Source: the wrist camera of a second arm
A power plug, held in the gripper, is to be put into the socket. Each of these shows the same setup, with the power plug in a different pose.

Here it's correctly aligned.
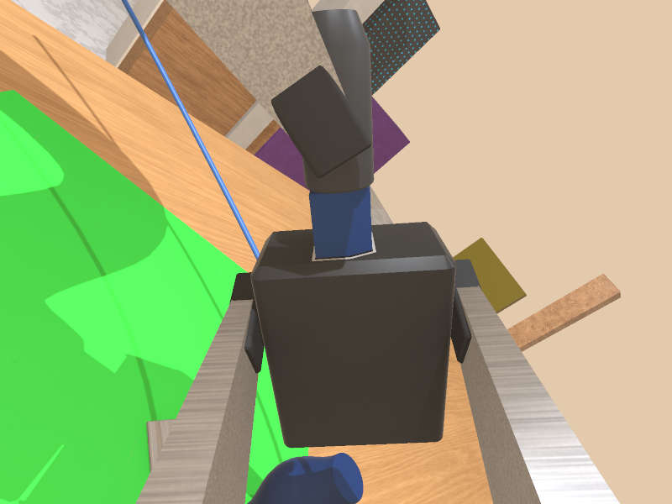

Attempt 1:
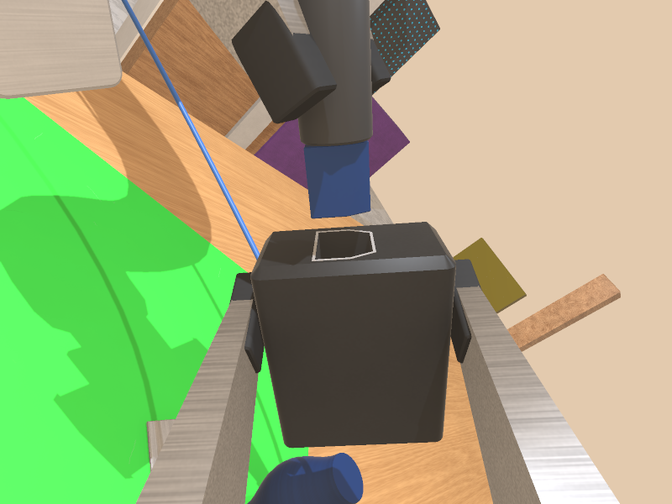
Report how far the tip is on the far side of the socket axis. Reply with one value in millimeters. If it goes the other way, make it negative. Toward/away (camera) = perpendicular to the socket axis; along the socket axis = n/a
-0.2

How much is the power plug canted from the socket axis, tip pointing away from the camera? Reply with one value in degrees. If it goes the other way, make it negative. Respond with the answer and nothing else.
0

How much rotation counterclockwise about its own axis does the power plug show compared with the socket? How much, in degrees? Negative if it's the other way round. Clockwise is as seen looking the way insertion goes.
0

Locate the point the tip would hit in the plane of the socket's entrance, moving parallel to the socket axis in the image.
[343, 243]

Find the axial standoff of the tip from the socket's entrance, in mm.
10.6 mm

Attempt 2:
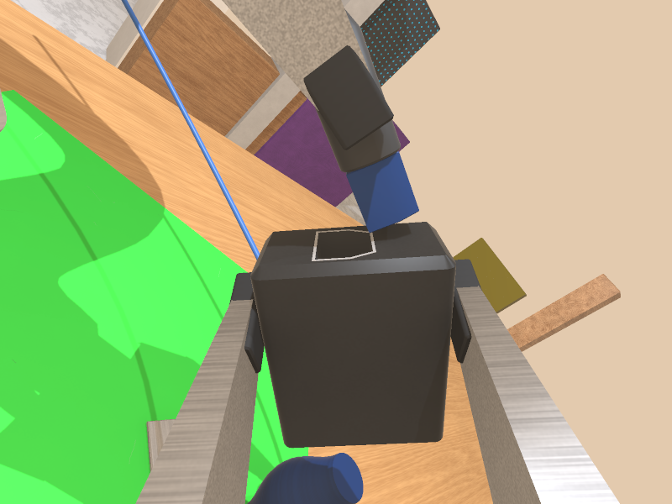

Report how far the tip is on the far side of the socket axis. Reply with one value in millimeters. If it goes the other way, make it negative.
8.4

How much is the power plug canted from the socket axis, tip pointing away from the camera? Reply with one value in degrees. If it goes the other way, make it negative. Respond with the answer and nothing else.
-4

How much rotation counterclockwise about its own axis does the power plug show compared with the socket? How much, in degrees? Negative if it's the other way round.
0

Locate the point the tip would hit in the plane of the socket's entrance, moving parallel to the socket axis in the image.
[391, 229]

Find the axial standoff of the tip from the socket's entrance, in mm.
4.2 mm

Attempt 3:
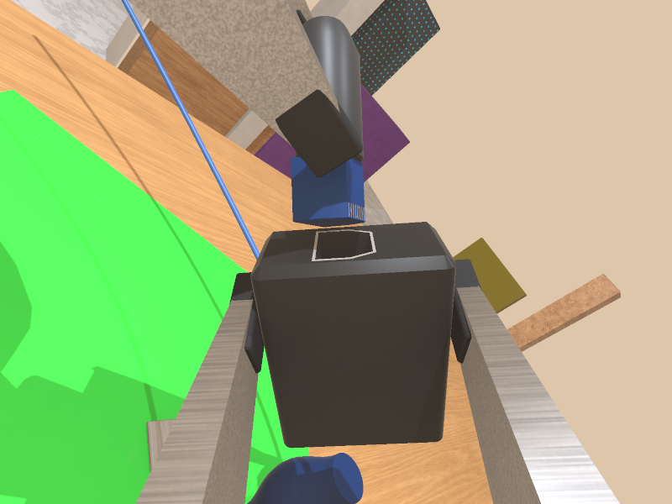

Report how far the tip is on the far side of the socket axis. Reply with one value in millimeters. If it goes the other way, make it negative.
2.1

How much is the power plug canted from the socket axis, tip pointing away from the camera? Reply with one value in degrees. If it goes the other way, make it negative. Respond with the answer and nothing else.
-28

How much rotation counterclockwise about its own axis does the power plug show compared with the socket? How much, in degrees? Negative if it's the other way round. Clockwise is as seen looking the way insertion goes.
-23

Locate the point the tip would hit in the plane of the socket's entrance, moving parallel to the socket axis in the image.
[333, 240]

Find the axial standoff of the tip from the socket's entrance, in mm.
5.3 mm

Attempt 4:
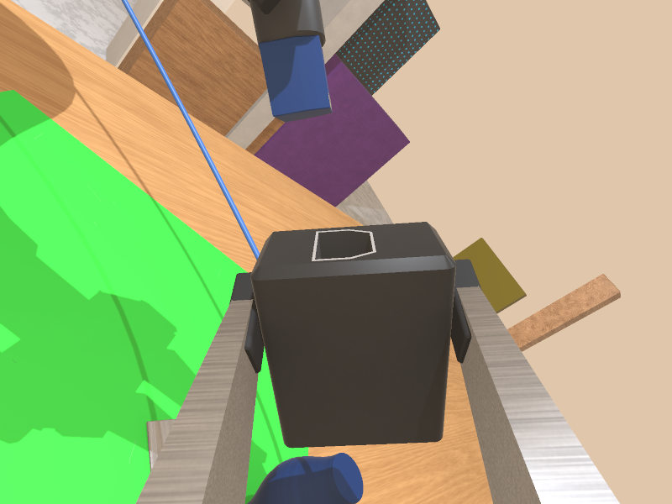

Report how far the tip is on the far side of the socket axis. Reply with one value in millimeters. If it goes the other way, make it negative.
14.4

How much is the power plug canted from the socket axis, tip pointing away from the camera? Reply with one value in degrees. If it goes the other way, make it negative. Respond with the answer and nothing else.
-11

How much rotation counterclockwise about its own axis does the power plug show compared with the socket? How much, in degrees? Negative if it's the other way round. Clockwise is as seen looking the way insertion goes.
0

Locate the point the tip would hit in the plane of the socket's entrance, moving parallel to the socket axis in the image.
[316, 225]

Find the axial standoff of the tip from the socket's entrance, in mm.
31.3 mm

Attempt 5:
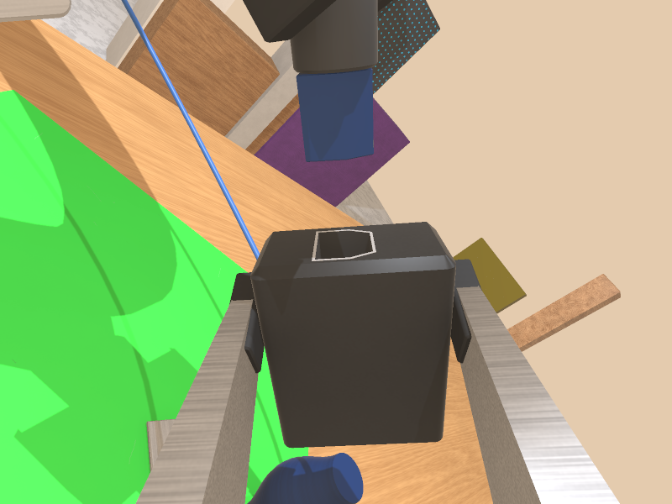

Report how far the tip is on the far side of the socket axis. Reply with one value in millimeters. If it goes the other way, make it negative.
-4.5

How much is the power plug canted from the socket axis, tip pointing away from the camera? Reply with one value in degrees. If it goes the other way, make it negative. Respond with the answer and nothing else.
6

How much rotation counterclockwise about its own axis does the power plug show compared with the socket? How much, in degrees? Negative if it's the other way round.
-2

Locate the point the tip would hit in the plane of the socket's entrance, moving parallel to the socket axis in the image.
[347, 250]

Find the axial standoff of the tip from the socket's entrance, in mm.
25.4 mm

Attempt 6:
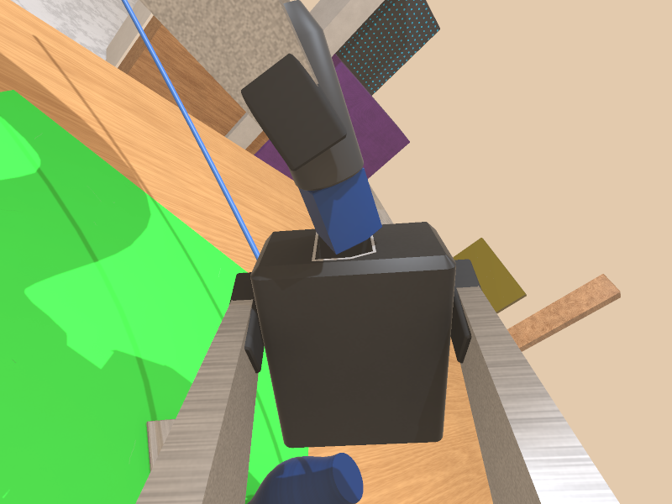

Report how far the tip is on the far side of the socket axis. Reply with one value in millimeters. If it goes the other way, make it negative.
0.8

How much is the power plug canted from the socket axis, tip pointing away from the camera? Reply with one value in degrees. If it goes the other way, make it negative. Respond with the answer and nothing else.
3

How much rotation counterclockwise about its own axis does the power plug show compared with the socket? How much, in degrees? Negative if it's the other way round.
20

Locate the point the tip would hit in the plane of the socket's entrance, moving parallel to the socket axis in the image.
[350, 241]

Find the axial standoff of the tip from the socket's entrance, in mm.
2.8 mm
